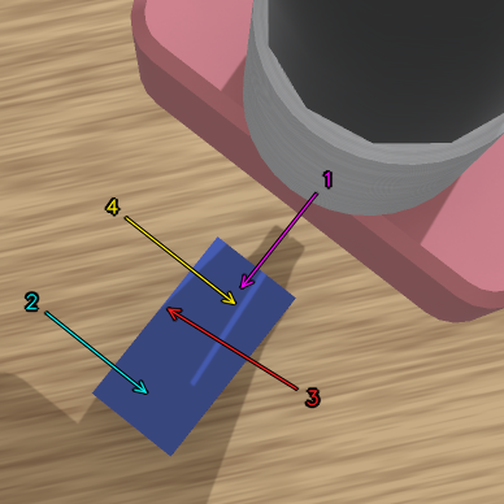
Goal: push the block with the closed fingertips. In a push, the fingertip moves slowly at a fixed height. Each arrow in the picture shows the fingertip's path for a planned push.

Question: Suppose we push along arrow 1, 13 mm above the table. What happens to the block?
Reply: It slides along with almost no turn.
